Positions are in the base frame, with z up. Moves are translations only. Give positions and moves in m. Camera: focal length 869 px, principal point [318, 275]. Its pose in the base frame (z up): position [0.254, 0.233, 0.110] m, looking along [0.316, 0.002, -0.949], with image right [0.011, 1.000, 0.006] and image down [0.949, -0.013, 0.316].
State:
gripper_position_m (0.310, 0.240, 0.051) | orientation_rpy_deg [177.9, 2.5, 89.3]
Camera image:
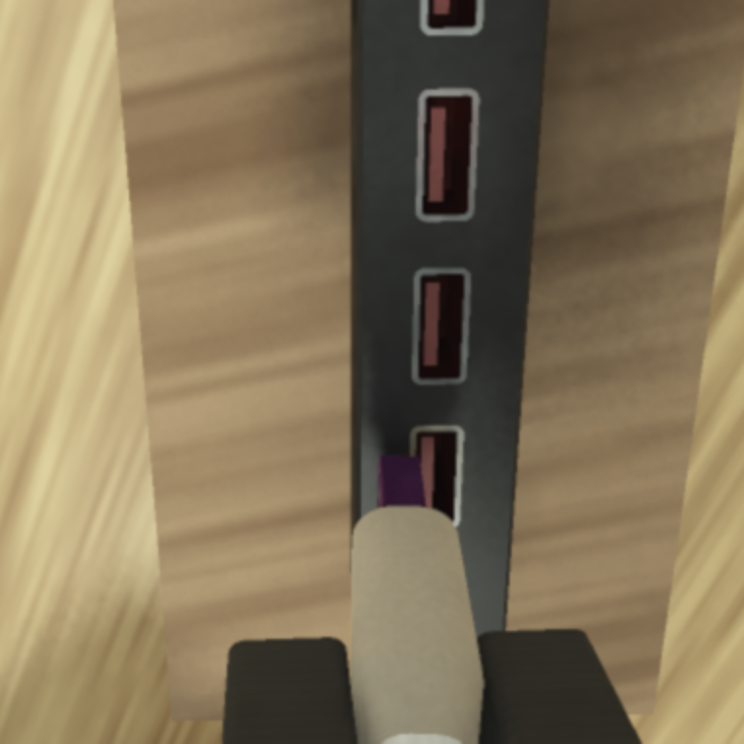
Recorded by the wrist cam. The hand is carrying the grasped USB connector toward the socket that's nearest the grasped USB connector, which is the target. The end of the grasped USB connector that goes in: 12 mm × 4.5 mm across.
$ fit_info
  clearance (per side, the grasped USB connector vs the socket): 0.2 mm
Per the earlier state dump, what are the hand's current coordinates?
(0.310, 0.240, 0.051)
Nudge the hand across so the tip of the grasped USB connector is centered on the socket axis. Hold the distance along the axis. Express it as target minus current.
(0.000, 0.005, 0.000)
